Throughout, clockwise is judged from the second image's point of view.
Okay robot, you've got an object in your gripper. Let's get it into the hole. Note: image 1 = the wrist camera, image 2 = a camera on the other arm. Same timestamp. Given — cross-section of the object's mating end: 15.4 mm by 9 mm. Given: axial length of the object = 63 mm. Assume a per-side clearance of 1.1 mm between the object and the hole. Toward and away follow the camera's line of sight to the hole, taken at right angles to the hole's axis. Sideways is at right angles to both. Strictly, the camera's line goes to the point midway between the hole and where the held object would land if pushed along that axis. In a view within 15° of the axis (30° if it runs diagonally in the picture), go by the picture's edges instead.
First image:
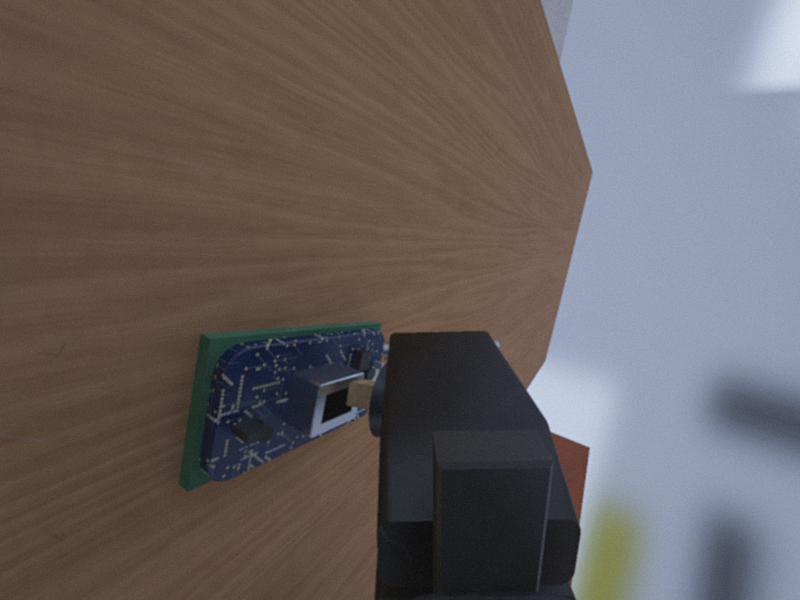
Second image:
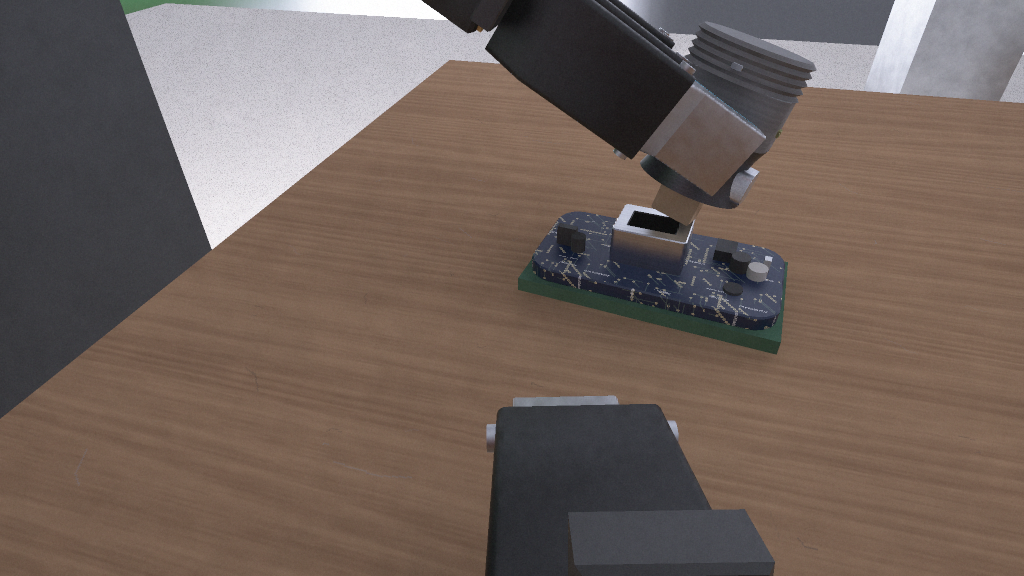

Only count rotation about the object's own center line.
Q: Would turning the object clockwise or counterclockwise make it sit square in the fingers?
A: Counterclockwise

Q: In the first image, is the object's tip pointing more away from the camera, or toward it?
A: Away

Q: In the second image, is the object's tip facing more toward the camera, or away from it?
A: Away
